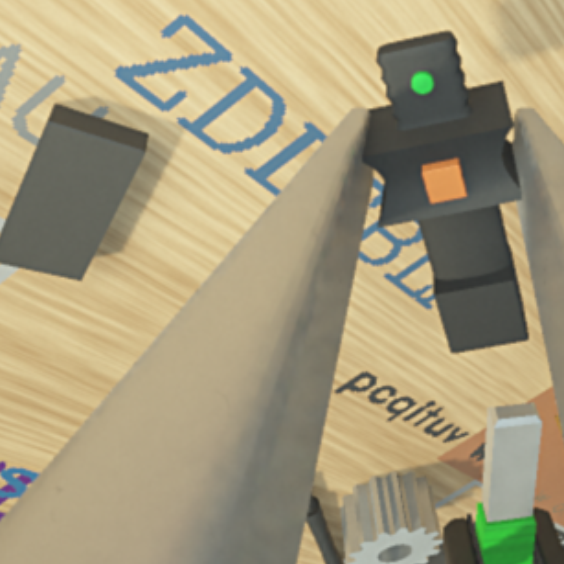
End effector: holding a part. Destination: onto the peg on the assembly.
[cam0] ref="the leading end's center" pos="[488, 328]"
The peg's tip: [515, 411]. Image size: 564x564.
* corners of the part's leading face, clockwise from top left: [449, 315], [523, 302], [530, 341], [450, 355]
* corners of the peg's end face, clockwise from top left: [494, 406], [531, 402], [536, 415], [498, 419]
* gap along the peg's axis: 9.9 mm
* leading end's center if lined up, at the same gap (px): [518, 367]
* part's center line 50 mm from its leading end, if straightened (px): [504, 76]
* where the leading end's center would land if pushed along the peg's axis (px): [485, 369]

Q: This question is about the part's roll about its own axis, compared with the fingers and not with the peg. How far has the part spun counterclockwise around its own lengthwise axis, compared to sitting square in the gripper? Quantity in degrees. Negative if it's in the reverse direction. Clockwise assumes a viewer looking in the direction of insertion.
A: +0.4

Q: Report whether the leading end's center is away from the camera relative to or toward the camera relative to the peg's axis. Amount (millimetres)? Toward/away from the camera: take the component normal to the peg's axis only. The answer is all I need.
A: away, 9.7 mm

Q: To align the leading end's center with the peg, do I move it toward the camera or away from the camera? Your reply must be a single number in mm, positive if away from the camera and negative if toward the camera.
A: -9.7

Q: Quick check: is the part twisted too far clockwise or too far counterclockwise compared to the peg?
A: clockwise

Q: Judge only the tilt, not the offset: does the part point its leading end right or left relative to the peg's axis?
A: right

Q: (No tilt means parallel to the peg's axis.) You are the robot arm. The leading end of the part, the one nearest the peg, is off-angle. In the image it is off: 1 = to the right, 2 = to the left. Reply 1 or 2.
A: 1

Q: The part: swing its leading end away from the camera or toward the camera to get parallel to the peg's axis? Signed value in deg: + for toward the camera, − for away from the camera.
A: +5.0

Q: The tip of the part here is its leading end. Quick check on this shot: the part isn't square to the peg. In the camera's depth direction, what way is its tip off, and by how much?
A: Away from the camera, 5.0°
